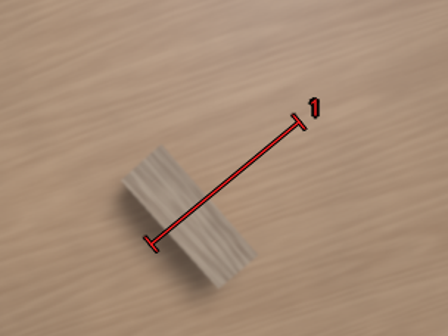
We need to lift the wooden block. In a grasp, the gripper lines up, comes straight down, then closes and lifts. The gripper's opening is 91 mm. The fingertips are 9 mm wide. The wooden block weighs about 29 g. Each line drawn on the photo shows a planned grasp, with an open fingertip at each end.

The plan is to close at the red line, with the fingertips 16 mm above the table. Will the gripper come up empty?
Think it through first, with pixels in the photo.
Open fingertips: [151, 244] and [299, 122]
Way in: clear.
The fingers overlap it by 13 mm from their tips.
Width at the pads: 24 mm
Once gripped, the pads press on it head-on.
Weight: about 29 g
Center of mass: [188, 213], 1 mm horizontally from the middle of where it's gripped
The pads can hold that.
Answer: No.
